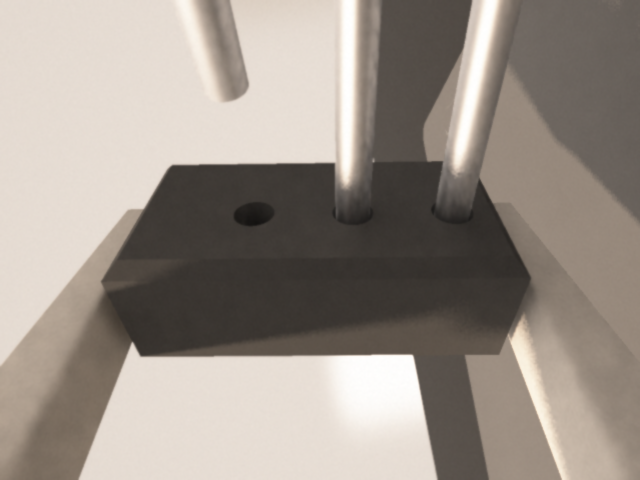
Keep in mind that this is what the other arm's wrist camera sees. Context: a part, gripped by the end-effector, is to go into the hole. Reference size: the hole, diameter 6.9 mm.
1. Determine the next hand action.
Swing the part's rear end 5.1° to the right and 18.8° further from the camera, pivoting on its tip. Shift the part 0.9 mm to the right and 4.5 mm further from the camera. Then guide it straight in.
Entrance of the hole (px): (254, 213)
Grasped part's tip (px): (226, 86)
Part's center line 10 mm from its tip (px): (202, 5)
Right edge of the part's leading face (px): (248, 82)
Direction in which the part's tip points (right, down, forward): [0.03, 0.51, 0.86]
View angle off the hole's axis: 54.7°
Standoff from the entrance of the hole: 22.7 mm
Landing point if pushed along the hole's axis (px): (251, 230)
